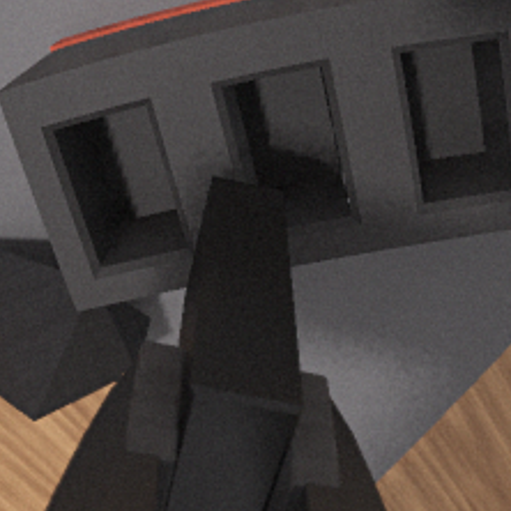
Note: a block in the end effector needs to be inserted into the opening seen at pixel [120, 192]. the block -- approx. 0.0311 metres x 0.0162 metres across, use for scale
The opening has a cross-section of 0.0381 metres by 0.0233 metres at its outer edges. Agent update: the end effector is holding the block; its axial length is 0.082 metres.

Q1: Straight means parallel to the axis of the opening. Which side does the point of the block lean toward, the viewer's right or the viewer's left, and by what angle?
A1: The viewer's left, 2°

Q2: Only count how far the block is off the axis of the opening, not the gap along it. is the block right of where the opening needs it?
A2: yes

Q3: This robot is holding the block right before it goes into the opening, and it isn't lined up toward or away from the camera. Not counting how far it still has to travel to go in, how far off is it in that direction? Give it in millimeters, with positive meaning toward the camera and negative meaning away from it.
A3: -1.3 mm

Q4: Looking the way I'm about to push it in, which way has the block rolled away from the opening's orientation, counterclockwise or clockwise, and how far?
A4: Clockwise, 27°.

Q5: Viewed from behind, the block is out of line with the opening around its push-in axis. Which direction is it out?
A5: Clockwise
